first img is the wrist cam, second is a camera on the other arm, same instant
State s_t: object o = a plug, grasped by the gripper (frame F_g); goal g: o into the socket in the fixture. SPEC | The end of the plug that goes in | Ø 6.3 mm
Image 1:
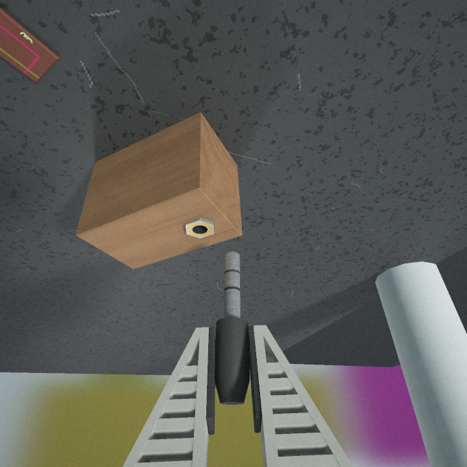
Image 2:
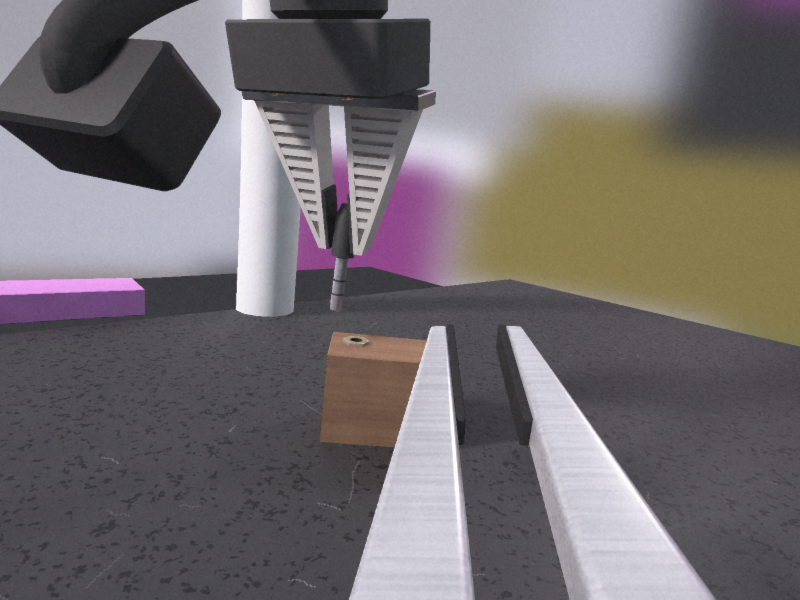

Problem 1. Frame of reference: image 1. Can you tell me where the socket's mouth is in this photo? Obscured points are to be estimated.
(199, 229)
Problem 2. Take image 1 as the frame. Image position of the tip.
(232, 253)
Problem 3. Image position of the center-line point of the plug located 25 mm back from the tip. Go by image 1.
(232, 310)
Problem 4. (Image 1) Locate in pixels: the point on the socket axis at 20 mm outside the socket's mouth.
(199, 269)
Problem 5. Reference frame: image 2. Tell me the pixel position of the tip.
(335, 310)
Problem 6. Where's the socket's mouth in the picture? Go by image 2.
(356, 339)
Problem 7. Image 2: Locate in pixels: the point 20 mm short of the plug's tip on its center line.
(340, 274)
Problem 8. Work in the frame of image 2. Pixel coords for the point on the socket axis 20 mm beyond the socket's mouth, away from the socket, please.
(359, 303)
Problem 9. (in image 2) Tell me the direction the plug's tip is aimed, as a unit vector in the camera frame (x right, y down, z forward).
[-0.16, 0.96, 0.23]
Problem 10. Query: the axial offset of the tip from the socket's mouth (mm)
13.5
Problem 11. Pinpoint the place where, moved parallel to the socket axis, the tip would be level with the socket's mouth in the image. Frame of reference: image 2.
(333, 334)
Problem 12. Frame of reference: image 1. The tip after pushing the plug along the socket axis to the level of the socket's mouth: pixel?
(230, 227)
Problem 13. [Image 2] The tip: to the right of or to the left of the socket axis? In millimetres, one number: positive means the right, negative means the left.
-12.6
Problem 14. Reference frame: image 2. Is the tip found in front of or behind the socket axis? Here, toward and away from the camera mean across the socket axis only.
Behind
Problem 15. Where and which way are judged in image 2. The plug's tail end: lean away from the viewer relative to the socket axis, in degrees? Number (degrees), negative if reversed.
-1
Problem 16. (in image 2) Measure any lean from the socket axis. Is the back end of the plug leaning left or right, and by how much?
Right, 2°
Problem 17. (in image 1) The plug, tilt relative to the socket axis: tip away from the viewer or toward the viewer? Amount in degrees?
0°
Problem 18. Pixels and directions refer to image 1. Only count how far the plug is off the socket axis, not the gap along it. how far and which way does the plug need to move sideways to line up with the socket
13.9 mm left
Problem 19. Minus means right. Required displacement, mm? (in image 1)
13.9 mm
